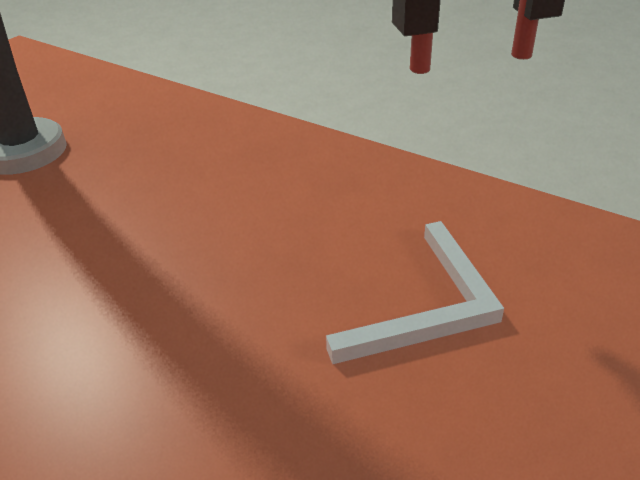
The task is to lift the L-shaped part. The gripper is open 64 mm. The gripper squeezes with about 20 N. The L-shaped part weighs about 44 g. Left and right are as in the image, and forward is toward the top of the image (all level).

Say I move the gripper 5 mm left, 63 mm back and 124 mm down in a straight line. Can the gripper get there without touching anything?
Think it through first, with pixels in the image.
Path of the gripper's tip: (471, 62) to (462, 250)
Height above the table: 158 mm to 34 mm
Nothing is in the way.
Answer: Yes.
